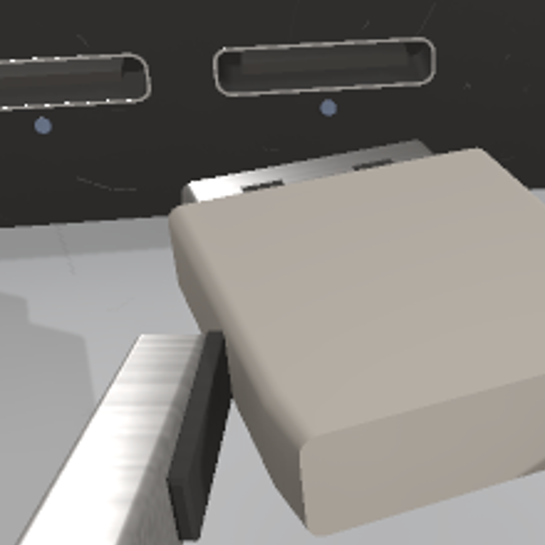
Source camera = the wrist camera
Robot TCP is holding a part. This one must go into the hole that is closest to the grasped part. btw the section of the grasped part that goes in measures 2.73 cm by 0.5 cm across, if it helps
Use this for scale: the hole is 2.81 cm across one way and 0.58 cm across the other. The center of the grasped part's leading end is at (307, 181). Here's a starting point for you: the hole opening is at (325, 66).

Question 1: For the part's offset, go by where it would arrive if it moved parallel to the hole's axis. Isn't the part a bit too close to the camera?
Yes
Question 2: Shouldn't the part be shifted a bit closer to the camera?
No
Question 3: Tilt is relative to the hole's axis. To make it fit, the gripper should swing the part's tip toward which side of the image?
Right
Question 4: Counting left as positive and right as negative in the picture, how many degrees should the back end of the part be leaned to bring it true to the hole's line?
15.5°
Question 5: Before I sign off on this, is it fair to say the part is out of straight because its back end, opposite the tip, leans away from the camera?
No
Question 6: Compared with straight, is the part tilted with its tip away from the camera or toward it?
It's tilted with its tip away from the camera.
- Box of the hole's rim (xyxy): [217, 40, 431, 92]
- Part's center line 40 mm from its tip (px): (457, 373)
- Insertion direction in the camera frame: [-0.14, -0.58, 0.80]
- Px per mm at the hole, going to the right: 7.6
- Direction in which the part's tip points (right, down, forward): [-0.40, -0.50, 0.77]
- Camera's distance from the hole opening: 15.7 cm
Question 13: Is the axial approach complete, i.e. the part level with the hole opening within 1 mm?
No
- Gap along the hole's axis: 32.4 mm
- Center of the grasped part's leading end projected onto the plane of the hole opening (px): (296, 64)
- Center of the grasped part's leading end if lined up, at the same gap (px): (342, 182)
